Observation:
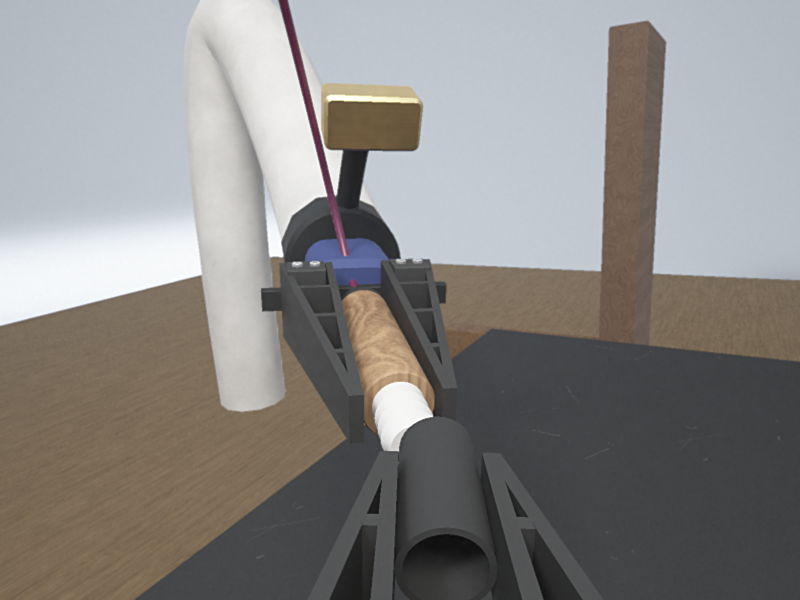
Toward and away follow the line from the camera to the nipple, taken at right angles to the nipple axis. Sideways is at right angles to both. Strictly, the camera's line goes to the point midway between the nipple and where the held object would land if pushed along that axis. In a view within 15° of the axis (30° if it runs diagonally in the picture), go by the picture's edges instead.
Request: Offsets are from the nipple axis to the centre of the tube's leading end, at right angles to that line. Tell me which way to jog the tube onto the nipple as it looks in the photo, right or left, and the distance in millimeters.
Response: Left, 5.1 millimeters

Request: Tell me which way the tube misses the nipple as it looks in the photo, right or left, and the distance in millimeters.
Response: Right, 5.1 millimeters

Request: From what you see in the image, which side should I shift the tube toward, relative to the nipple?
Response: The left

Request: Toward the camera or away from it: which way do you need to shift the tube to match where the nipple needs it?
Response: Toward

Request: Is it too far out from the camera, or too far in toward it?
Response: Too far out from the camera, 1.9 mm.

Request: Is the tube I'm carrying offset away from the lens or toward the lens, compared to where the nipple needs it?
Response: It's offset away from the lens.

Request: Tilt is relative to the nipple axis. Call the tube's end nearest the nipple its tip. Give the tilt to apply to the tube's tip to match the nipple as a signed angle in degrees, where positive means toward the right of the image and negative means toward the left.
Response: -11°

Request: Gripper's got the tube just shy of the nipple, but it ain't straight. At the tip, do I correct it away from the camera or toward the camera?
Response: Toward
